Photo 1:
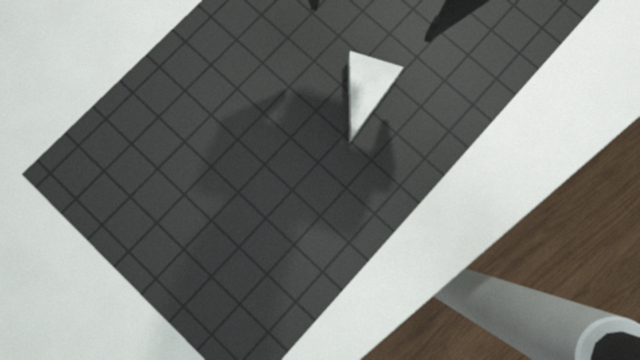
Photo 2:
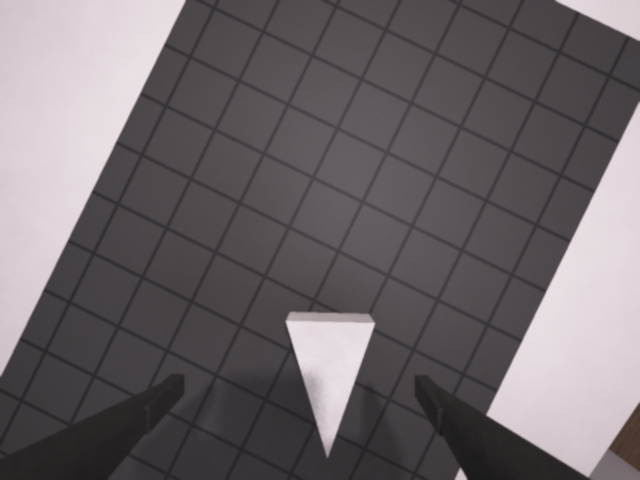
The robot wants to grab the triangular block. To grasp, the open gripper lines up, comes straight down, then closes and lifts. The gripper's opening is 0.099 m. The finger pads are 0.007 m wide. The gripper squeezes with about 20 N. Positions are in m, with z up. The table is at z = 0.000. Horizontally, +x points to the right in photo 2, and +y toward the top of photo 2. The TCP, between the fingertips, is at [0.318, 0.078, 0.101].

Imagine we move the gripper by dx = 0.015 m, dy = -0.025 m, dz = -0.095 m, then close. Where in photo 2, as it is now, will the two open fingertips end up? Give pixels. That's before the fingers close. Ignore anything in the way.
[263, 355] and [393, 356]

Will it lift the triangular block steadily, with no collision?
Yes.

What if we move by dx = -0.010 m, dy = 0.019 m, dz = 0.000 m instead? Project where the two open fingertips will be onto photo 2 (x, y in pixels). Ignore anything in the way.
[161, 340] and [390, 341]

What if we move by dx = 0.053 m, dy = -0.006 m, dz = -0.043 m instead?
[311, 358] and [483, 359]

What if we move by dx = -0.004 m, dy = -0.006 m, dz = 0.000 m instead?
[175, 398] and [404, 400]

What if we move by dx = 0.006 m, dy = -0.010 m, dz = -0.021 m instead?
[217, 383] and [413, 384]
